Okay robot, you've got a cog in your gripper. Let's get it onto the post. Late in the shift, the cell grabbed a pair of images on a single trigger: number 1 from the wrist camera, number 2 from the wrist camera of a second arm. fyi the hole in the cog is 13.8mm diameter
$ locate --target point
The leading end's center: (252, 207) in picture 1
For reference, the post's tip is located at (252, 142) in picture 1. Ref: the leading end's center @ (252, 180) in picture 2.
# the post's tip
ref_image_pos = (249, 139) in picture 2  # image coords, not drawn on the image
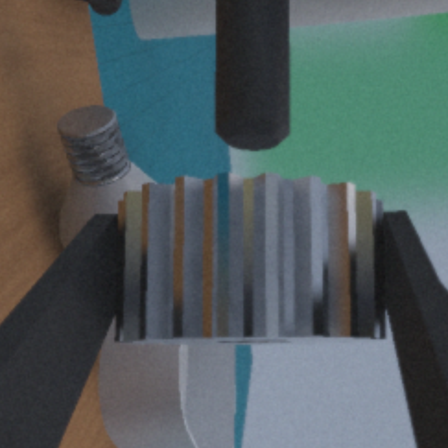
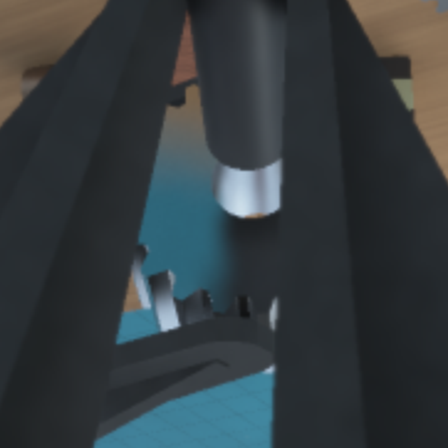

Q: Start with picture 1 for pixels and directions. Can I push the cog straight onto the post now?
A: Yes. It's lined up and straight, so guide it straight on.

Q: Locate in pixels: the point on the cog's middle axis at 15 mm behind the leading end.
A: (252, 293)

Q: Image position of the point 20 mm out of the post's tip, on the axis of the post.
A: (253, 253)

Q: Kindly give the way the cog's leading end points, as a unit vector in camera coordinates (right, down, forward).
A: [-0.01, -0.99, 0.14]

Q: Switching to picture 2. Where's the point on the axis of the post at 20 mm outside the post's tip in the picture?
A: (254, 205)

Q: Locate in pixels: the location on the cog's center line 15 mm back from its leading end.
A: (256, 224)

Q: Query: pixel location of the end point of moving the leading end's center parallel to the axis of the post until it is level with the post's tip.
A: (249, 139)

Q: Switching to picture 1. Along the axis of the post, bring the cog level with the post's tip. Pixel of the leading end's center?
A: (252, 142)
